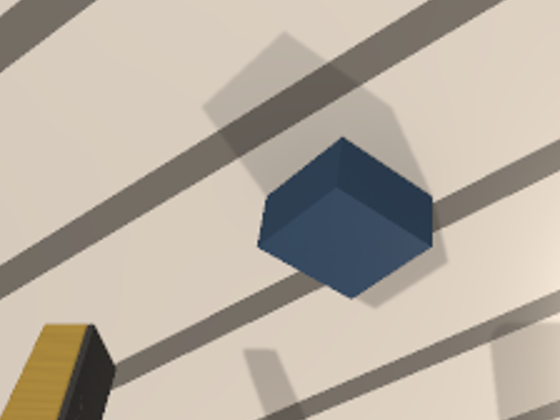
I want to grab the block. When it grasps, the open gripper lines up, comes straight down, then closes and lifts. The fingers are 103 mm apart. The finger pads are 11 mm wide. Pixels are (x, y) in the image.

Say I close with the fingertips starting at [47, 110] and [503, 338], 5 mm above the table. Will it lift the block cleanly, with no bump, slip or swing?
Yes
